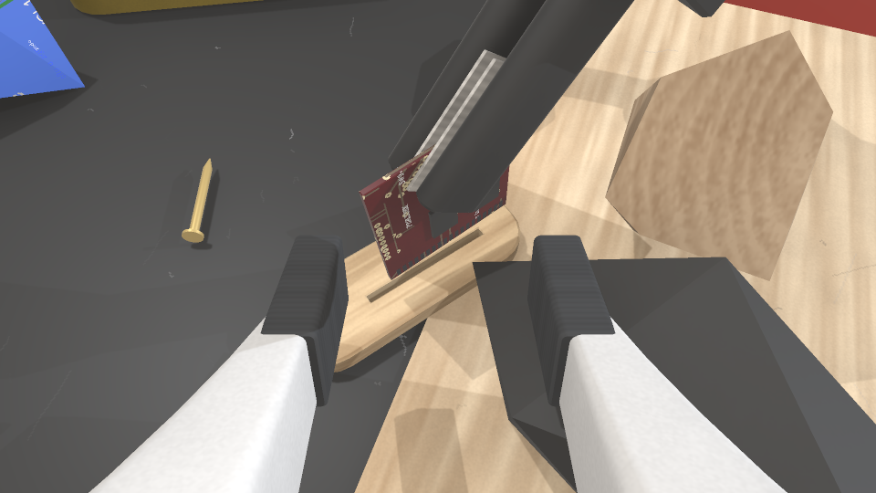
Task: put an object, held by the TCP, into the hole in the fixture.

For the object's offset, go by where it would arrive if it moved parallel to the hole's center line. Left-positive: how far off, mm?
-6 mm
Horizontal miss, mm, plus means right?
6 mm
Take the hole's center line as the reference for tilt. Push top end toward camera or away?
away
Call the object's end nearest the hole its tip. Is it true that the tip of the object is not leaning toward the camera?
Yes
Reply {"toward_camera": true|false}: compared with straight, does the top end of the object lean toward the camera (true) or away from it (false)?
{"toward_camera": true}
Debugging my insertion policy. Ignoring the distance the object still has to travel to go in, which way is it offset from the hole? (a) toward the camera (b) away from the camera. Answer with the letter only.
b
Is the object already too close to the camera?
No
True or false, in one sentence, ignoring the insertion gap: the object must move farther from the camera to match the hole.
False, it must not move farther from the camera.
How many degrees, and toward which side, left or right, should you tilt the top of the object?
4 degrees, right
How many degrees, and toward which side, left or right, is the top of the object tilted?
4 degrees, left
